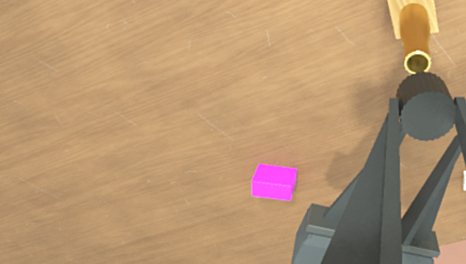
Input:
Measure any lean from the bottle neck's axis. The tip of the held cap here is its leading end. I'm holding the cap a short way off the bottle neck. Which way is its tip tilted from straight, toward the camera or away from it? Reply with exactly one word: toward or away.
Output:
away
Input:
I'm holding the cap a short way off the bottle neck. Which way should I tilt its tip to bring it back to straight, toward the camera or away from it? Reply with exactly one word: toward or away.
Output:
toward
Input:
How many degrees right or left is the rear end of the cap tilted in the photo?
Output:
6° right.
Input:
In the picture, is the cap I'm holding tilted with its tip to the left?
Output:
Yes
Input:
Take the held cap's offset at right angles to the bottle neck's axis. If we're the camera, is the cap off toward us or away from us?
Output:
toward us
